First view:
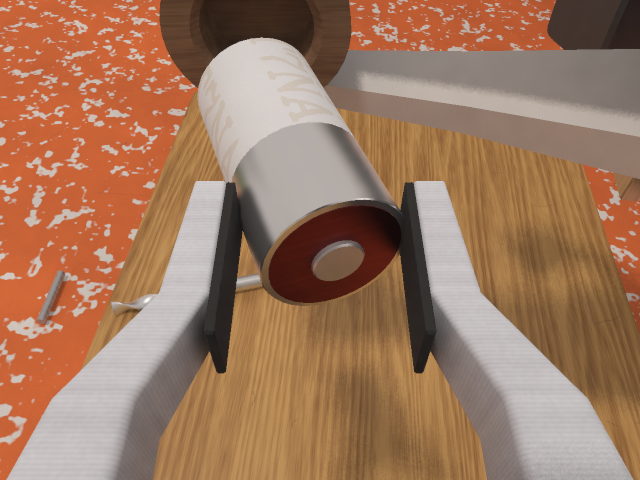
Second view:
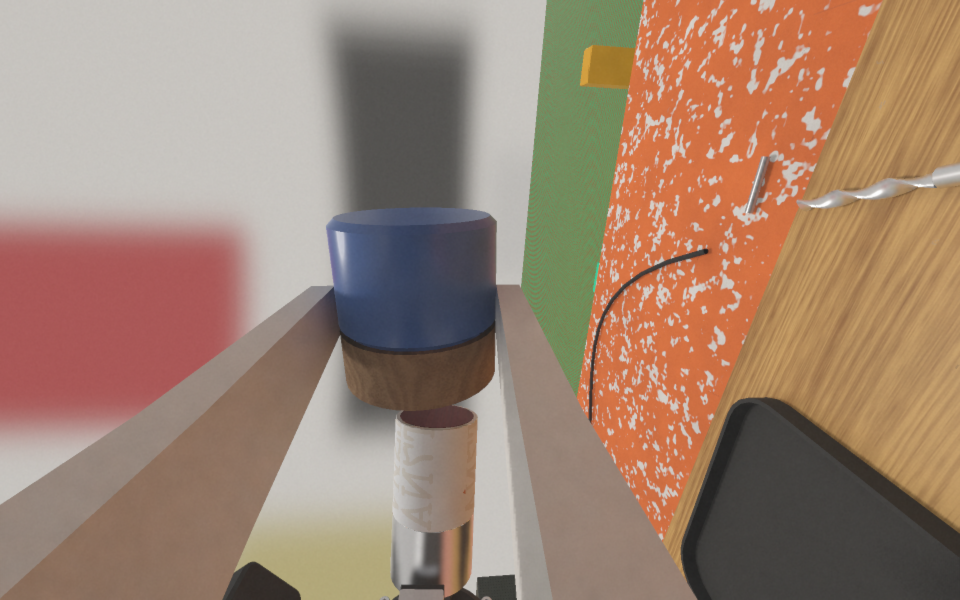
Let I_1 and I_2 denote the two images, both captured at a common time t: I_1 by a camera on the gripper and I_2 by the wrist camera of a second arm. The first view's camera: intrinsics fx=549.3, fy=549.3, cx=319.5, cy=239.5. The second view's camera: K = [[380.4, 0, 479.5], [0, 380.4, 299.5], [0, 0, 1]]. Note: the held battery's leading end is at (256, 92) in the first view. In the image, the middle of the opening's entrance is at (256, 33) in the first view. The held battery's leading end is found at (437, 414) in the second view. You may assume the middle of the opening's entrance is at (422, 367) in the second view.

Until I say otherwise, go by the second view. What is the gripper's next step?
Tilt the held battery's back end 5 deg right and 18 deg away from the camera, pivoting on its tip. Shift the held battery 3.8 mm left and 0.7 mm away from the camera. Then push it straight in.
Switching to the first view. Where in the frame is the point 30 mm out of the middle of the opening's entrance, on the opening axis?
(250, 116)
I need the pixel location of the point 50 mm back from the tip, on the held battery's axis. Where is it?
(336, 258)
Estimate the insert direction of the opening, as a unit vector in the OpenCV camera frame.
[-0.03, -0.79, 0.61]
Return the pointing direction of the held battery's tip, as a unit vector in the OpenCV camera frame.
[-0.34, -0.71, 0.61]
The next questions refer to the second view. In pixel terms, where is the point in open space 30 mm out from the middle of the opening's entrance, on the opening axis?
(427, 447)
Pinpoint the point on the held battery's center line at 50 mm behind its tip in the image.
(431, 569)
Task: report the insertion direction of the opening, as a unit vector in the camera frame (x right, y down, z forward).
[0.00, -0.95, -0.32]
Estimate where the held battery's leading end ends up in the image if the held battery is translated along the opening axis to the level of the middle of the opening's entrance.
(435, 367)
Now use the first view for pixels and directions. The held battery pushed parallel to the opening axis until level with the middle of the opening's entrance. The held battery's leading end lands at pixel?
(259, 48)
